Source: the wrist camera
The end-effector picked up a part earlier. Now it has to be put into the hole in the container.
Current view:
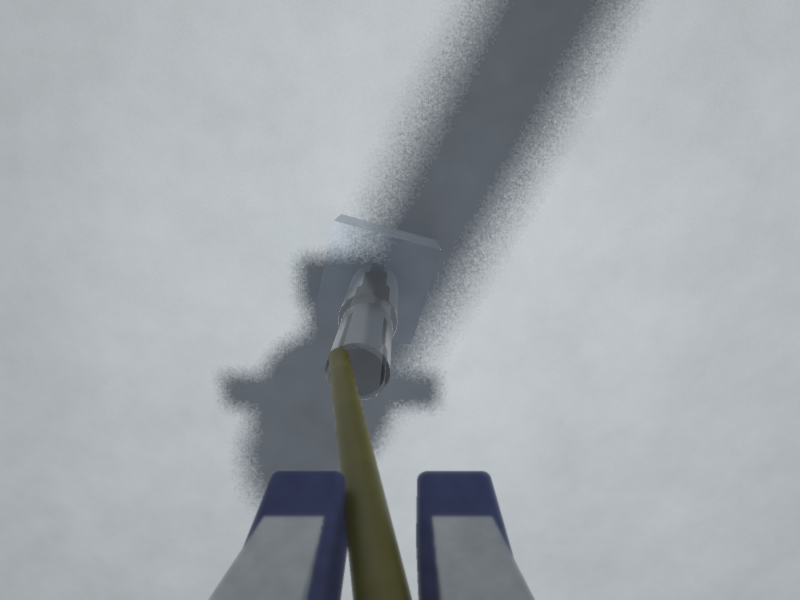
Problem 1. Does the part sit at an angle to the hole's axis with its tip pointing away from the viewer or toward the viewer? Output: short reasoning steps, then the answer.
Tip at [338, 357]
50 mm back along its center line: [359, 471]
If it were straight, that would be at [289, 519]
The difference has a component of 52.4 px toward the viewer
At about 5.39 px/mm, that's 52.4 / 5.39 = 9.7 mm
Its rear end leans asin(9.7 / 50) = 11° that way, so its tip points away from the viewer
=> away

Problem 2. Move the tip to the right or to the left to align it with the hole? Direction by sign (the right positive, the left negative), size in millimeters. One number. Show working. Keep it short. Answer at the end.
Tip at [338, 357], hole at [357, 372]
Gap along the axis ≈ 0.8 mm
Pushed straight in, it lands at [339, 355]
Its miss has a component of 21.9 px to the left
Scale that way ≈ 3.76 px/mm
Offset = 21.9 / 3.76 = 5.8 mm
=> 5.8

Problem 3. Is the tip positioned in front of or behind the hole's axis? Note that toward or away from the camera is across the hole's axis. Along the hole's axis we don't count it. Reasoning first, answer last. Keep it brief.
Tip at [338, 357], hole at [357, 372]
Gap along the axis ≈ 0.8 mm
Pushed straight in, it lands at [339, 355]
Its miss has a component of 12.4 px toward the viewer
Scale that way ≈ 3.31 px/mm
Offset = 12.4 / 3.31 = 3.7 mm
=> in front

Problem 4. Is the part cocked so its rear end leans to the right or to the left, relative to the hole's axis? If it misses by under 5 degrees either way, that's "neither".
right
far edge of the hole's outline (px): [351, 395]
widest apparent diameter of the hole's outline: 54 px
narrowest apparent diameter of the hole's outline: 47 px
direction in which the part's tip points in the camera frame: [-0.21, -0.19, 0.96]
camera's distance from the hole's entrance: 11.0 cm
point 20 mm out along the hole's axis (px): [348, 418]
